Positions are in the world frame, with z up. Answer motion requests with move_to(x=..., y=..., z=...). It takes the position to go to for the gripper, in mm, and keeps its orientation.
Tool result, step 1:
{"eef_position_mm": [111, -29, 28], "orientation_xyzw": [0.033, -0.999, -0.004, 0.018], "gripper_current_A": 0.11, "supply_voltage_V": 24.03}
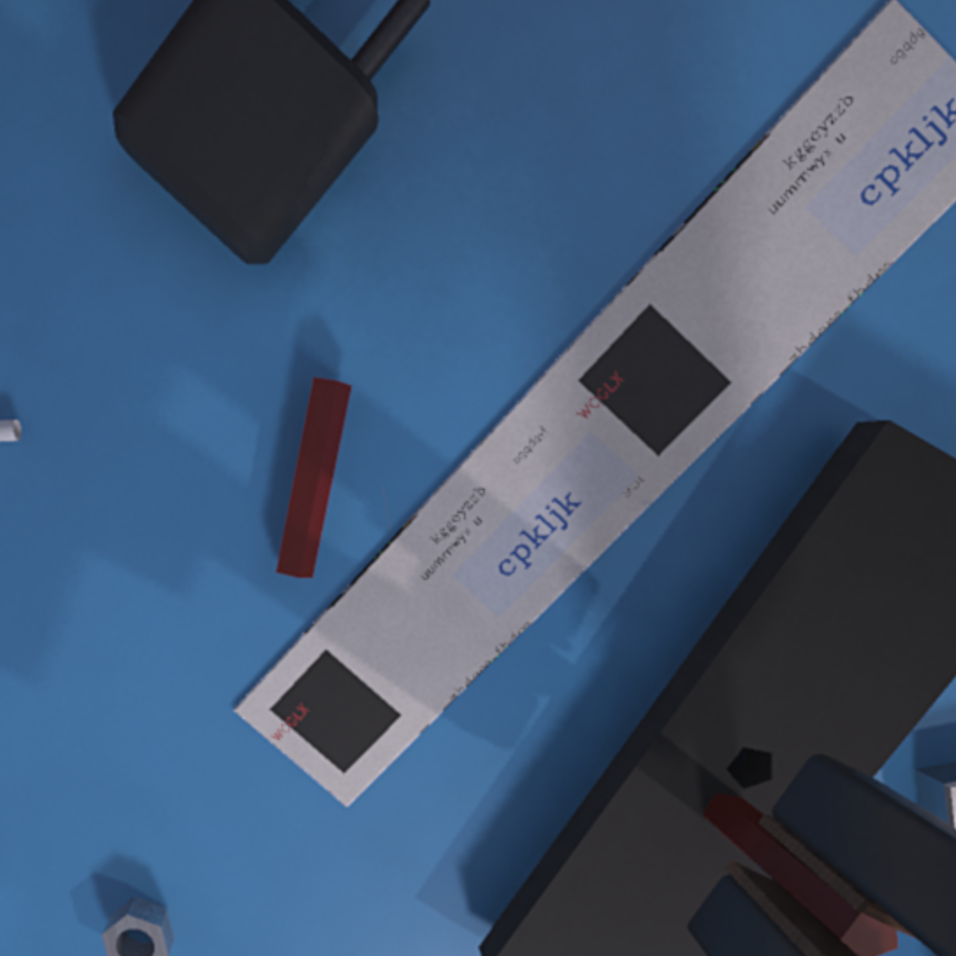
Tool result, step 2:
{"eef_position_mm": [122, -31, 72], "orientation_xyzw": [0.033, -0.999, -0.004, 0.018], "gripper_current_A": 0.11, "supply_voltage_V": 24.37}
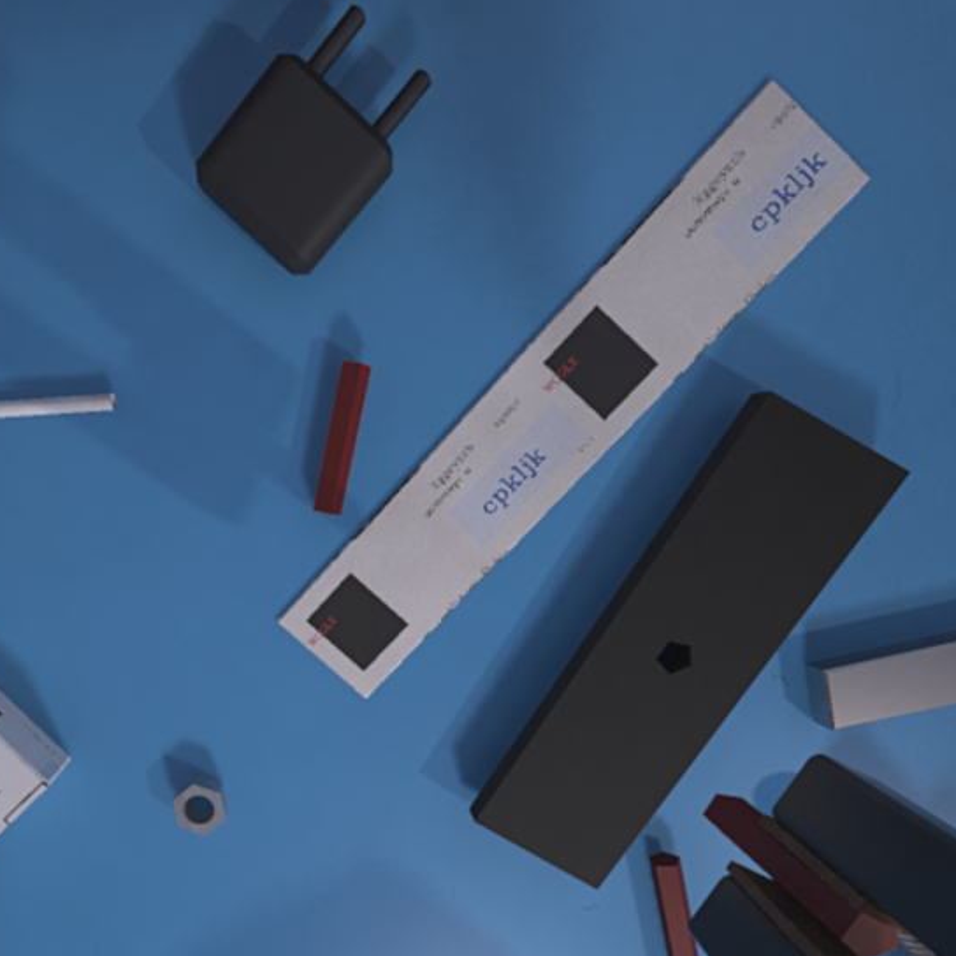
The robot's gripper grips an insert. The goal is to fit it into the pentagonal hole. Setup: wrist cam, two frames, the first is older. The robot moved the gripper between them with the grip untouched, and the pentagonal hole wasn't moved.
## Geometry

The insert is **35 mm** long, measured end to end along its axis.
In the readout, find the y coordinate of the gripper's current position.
-31 mm
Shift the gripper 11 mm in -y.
move_to(x=122, y=-42, z=72)
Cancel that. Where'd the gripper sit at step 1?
[111, -29, 28]
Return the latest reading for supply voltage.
24.37 V
